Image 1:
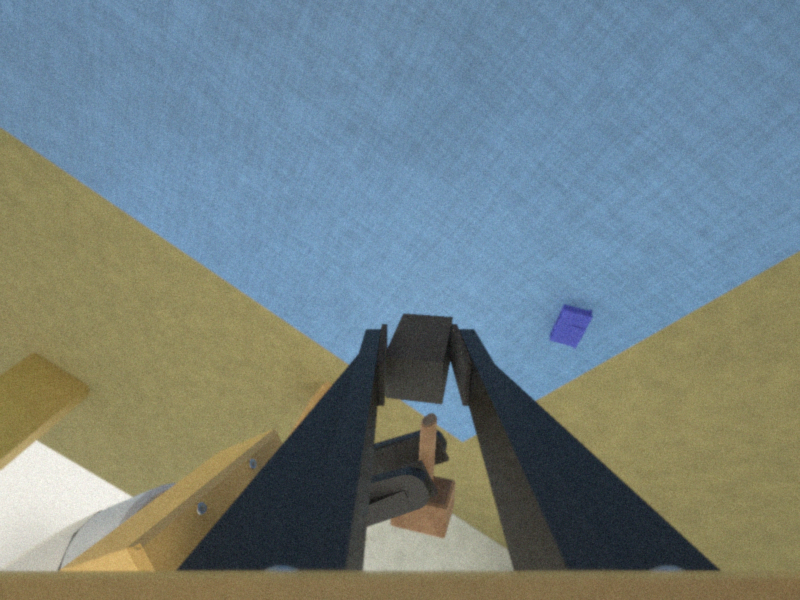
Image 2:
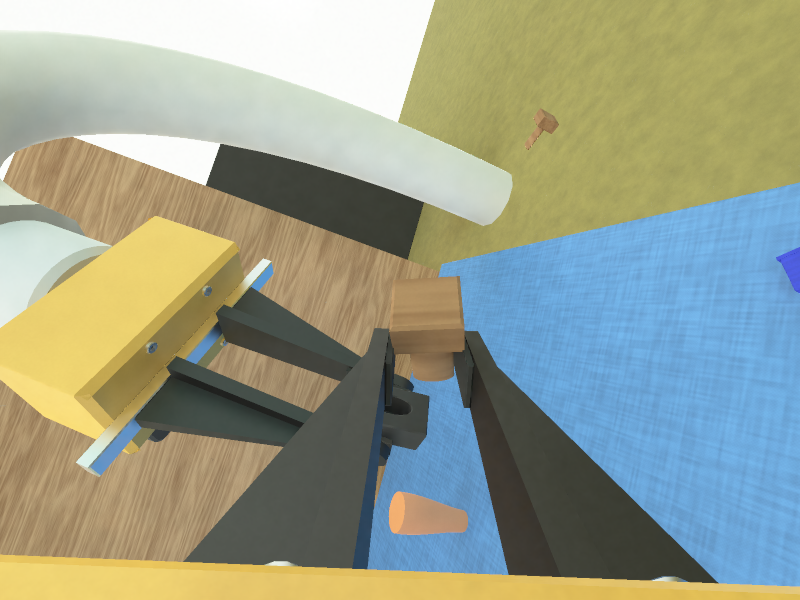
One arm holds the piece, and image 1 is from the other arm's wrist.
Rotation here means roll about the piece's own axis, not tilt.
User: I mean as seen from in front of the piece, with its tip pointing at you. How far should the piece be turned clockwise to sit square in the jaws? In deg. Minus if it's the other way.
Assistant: 0
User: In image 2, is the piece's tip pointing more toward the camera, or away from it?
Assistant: Away
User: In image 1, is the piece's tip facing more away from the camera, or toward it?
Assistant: Toward
